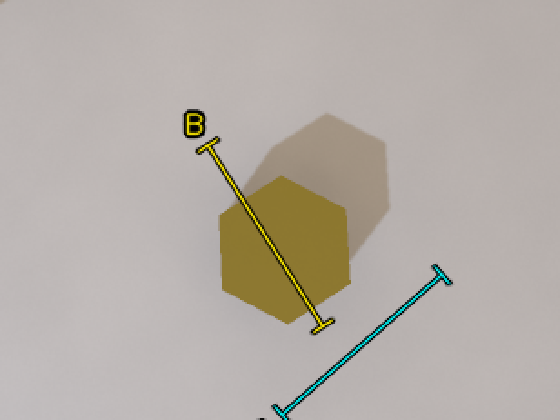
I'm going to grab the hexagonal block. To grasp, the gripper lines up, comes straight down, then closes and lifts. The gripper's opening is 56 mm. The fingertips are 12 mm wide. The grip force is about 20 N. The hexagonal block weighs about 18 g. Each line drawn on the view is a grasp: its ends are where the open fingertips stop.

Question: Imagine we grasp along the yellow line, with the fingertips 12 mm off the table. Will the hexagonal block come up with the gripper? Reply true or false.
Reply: true
